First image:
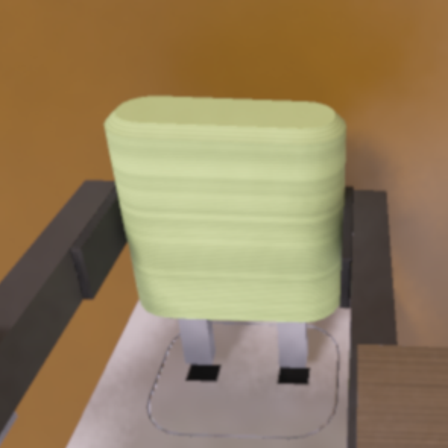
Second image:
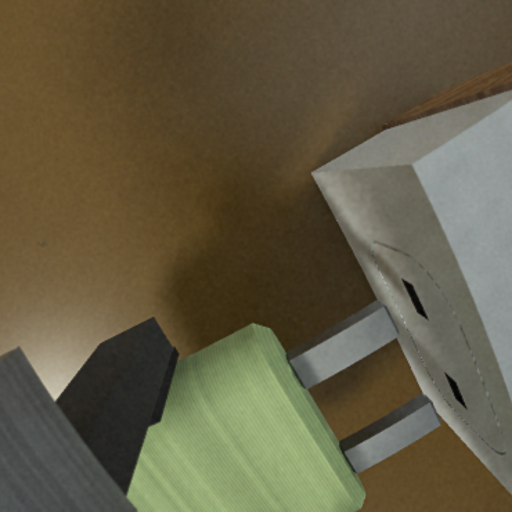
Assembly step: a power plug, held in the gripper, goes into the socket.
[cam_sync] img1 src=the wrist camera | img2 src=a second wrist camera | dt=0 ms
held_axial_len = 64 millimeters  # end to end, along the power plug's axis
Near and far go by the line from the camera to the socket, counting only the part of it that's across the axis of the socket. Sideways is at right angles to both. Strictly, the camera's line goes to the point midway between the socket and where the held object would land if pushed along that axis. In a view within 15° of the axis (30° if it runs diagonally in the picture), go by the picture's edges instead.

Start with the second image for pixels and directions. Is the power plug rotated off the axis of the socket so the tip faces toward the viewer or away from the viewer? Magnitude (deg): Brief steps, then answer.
If it were straight, the power plug would be seen about 81° from end-on
It's seen about 81° from end-on
Its tail end leans 81 - 81 = 0°
Answer: 0 degrees

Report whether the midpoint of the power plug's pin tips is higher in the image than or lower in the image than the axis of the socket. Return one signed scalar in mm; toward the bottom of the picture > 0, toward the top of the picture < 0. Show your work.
Tip at [413, 365], socket at [437, 347]
Gap along the axis ≈ 5.4 mm
Pushed straight in, it lands at [438, 348]
Its miss has a component of 1.7 px toward the bottom of the picture
Scale that way ≈ 5.31 px/mm
Offset = 1.7 / 5.31 = 0.3 mm
Answer: 0.3

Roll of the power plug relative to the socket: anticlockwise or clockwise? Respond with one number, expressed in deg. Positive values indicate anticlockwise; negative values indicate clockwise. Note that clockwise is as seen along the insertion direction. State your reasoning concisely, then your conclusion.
Across its tip, its midline runs from [382, 301] to [438, 419]
Matched to the socket, that would run from [382, 301] to [438, 419]
So it's rolled about 0°
Answer: 0

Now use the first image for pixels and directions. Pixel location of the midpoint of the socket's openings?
[248, 374]

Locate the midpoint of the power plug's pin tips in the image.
[247, 360]

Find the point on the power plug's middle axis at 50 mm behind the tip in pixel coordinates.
[232, 178]

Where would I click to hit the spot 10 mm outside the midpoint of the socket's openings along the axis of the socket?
[246, 344]

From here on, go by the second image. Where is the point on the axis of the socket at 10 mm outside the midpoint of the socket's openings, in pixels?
[390, 377]

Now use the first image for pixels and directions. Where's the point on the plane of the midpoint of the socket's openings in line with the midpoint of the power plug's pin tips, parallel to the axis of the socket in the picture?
[248, 376]
